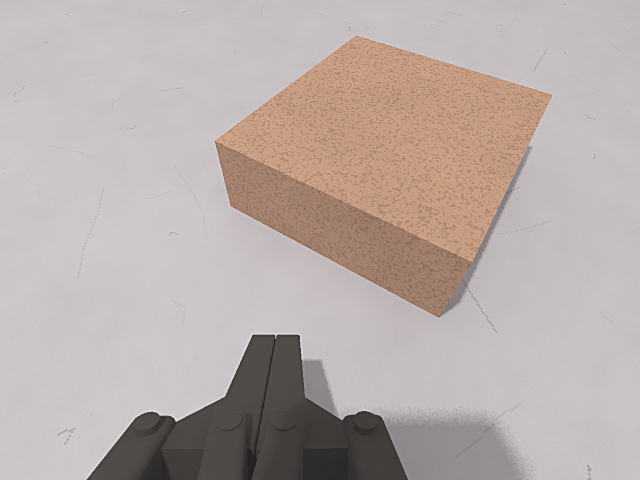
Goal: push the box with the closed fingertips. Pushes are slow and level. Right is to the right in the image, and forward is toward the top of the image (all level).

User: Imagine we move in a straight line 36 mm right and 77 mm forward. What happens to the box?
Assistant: It slides along with almost no turn.

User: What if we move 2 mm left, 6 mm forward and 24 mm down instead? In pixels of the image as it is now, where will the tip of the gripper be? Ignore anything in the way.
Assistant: (277, 362)

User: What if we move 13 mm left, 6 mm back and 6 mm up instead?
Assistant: (223, 365)

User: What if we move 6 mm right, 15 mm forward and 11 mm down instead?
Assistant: (301, 319)

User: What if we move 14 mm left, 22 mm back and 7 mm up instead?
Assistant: (205, 430)

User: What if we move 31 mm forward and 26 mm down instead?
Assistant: (286, 300)

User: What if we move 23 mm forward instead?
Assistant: (281, 280)
